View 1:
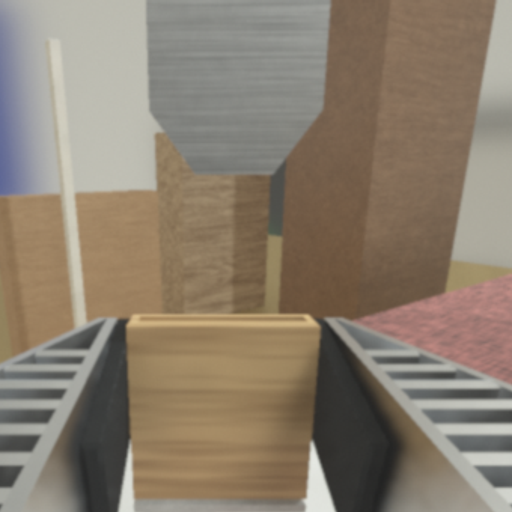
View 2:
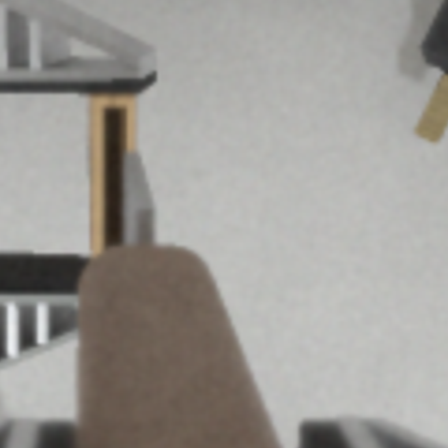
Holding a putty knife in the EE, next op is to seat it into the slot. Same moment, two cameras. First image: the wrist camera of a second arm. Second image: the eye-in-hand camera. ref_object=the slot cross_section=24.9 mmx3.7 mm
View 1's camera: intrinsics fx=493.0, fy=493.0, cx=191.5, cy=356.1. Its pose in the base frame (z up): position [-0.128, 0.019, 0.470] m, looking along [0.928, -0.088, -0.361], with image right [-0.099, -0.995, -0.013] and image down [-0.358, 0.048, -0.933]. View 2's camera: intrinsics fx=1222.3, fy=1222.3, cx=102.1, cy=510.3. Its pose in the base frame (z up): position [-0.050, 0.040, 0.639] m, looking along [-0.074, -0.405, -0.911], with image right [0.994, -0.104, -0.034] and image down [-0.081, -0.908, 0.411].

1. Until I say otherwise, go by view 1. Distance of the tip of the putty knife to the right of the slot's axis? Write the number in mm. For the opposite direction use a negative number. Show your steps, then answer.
Tip at (234, 174), slot at (222, 318)
Gap along the axis ≈ 20.3 mm
Pushed straight in, it lands at (230, 316)
Its miss has a component of 8.6 px to the right
Scale that way ≈ 6.66 px/mm
Offset = 8.6 / 6.66 = 1.3 mm
Answer: 1.3
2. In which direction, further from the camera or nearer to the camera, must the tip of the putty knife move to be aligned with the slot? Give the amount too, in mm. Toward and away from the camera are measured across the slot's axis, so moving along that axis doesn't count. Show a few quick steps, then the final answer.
Tip at (234, 174), slot at (222, 318)
Gap along the axis ≈ 20.3 mm
Pushed straight in, it lands at (230, 316)
Its miss has a component of 2.0 px further from the camera
Scale that way ≈ 1.48 px/mm
Offset = 2.0 / 1.48 = 1.4 mm
Answer: nearer, 1.4 mm
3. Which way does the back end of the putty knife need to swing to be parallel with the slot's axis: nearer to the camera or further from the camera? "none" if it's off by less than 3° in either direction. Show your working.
If it were straight, the putty knife would be seen about 93° from end-on
It's seen about 92° from end-on
Its back end leans 93 - 92 = 1° nearer to the camera, so its tip points further from the camera
Answer: none
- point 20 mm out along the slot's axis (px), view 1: (224, 176)
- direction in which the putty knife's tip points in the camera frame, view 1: [0.01, 0.95, 0.31]
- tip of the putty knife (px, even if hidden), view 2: (129, 229)
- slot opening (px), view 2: (114, 191)
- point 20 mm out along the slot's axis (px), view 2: (120, 218)
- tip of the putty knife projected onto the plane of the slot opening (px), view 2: (122, 201)
